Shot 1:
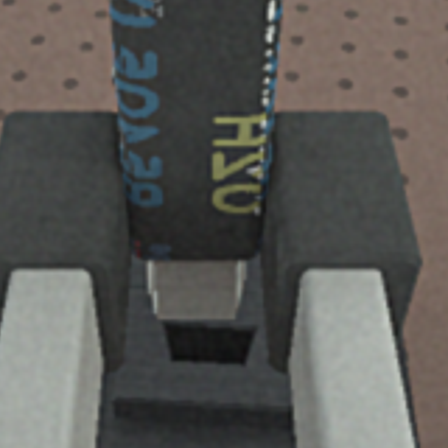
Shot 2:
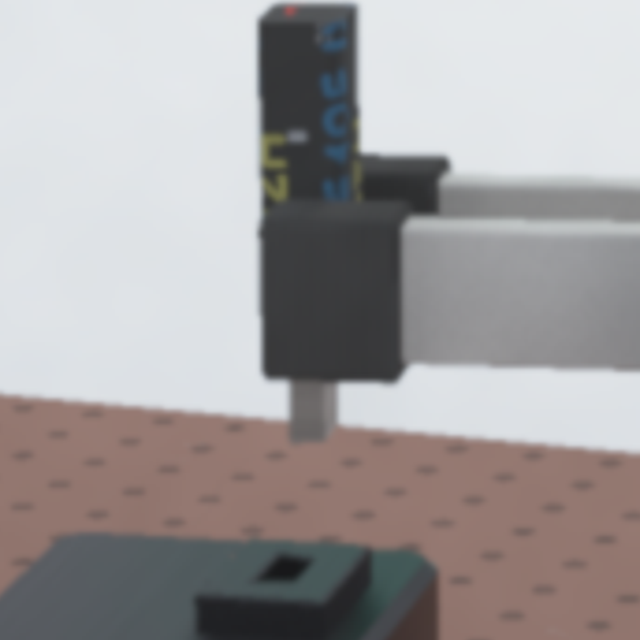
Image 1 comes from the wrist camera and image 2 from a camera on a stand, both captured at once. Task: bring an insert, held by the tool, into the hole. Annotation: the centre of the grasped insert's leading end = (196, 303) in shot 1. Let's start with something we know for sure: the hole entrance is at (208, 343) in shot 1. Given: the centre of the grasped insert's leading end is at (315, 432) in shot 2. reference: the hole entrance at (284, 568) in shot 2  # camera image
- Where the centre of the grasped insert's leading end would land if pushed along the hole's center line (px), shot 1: (196, 377)
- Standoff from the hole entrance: 16.3 mm
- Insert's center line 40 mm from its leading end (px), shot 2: (308, 70)
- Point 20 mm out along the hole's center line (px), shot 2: (280, 394)

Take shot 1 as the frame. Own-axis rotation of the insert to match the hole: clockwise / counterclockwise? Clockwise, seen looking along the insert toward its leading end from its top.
Clockwise

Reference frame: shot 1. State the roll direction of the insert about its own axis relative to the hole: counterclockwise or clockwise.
Counterclockwise

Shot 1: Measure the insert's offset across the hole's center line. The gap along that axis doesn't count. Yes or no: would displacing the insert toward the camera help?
No

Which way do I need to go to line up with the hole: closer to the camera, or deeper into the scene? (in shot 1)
Deeper into the scene.
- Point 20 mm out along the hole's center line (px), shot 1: (210, 247)

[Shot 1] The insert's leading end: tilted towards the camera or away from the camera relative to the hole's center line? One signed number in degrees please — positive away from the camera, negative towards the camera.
0
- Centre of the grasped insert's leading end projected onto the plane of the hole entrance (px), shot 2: (318, 574)
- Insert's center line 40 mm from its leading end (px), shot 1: (196, 17)
